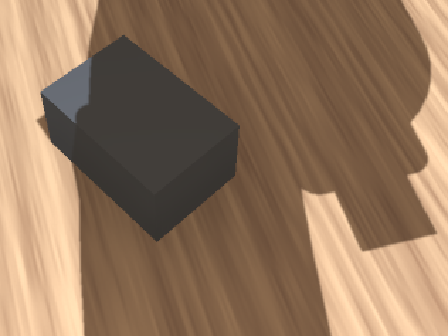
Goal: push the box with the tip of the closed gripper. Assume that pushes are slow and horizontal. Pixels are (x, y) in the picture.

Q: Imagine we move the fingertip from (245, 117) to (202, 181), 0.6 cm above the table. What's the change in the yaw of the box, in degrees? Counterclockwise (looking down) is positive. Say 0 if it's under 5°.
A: -25
